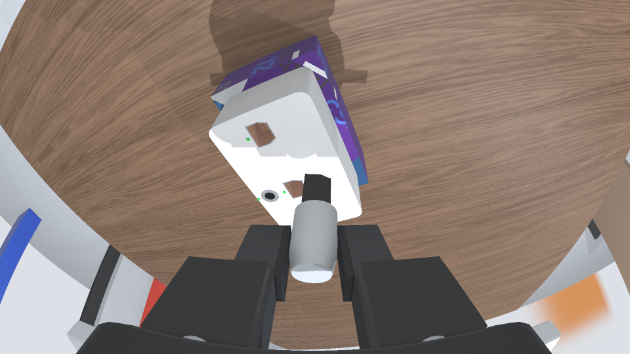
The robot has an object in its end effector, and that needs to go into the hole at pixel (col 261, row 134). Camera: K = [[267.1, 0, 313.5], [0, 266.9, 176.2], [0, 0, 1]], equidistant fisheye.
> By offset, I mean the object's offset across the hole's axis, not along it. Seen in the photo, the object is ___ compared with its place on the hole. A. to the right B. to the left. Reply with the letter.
A
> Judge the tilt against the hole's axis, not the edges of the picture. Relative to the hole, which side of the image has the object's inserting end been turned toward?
Right
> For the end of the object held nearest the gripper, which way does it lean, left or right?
left
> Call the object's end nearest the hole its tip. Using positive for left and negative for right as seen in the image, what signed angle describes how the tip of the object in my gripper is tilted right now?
-2.5°
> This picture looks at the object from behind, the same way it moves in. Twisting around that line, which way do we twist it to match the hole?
Counterclockwise.
